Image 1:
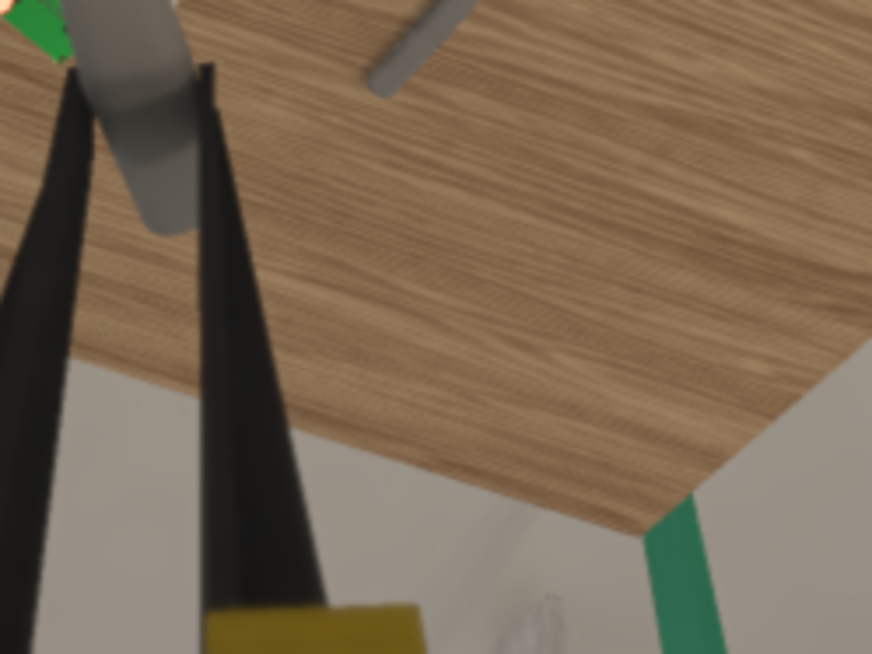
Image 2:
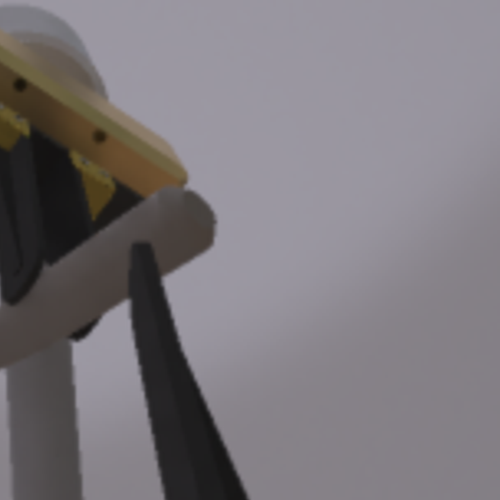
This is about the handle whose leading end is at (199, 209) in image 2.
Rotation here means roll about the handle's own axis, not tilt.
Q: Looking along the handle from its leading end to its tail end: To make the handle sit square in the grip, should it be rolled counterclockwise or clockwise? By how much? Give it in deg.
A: Counterclockwise, 15 deg
